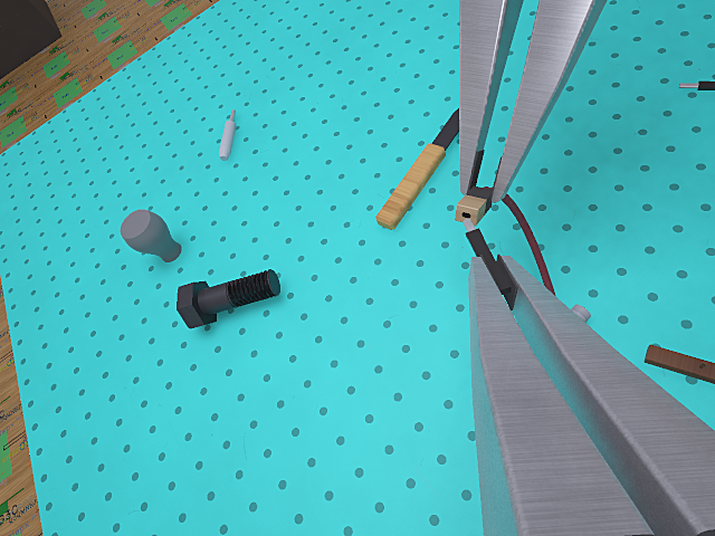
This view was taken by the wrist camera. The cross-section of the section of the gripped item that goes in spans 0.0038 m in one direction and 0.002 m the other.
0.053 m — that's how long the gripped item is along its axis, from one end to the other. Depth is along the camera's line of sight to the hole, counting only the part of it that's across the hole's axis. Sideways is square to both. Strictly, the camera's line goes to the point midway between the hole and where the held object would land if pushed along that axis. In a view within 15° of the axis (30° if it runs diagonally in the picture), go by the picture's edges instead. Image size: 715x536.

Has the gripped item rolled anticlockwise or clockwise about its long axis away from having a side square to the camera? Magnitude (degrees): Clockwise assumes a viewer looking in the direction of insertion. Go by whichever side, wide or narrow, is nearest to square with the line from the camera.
Can't tell exactly from this view: probably between 32° clockwise and 4° anticlockwise. I'd look again from closer, or from another side.
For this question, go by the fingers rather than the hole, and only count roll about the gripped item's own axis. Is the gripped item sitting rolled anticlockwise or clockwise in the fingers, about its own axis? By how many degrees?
Hard to tell from this view: probably between 17° anticlockwise and 53° anticlockwise. I'd look again from closer, or from another side.
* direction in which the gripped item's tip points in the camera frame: [-0.06, -0.57, 0.82]
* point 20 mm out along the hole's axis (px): (450, 233)
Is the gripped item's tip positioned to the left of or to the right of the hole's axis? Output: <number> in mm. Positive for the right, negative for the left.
1.7
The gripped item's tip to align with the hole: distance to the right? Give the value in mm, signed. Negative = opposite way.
-1.7
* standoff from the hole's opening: 4.5 mm
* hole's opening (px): (466, 215)
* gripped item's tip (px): (466, 220)
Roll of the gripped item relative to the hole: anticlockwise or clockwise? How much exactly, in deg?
Hard to tell from this view: probably between 2° anticlockwise and 38° anticlockwise. I'd look again from closer, or from another side.
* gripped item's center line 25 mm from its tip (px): (481, 250)
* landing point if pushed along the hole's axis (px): (469, 216)
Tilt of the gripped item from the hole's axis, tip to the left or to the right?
left
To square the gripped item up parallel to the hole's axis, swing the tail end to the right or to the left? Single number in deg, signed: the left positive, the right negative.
30
